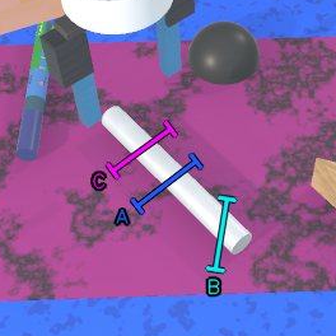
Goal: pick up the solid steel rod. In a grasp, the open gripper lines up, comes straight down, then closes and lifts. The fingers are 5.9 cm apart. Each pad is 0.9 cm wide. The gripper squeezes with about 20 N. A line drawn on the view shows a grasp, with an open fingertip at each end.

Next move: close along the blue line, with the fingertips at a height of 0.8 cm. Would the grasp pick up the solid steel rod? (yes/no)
yes
